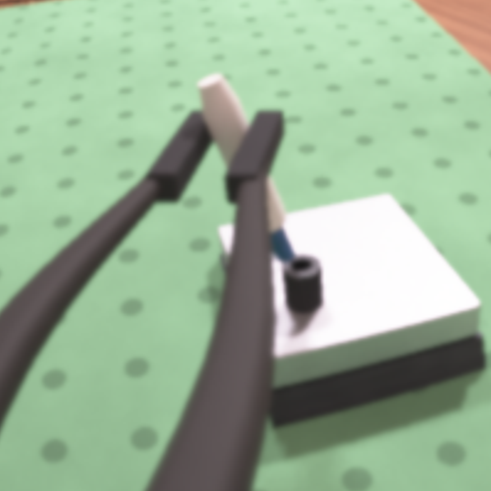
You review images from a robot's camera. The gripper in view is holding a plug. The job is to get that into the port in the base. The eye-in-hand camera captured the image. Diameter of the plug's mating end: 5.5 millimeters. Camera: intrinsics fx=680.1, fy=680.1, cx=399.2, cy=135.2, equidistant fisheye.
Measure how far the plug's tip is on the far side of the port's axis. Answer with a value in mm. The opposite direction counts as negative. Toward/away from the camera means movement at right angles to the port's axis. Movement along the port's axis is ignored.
-1.4

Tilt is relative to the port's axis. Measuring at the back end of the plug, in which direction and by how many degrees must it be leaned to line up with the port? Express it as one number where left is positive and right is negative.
-16°
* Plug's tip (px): [287, 258]
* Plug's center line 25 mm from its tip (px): [249, 175]
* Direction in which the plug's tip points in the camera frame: [0.29, 0.87, 0.40]
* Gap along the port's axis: 3.2 mm
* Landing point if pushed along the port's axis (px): [288, 269]
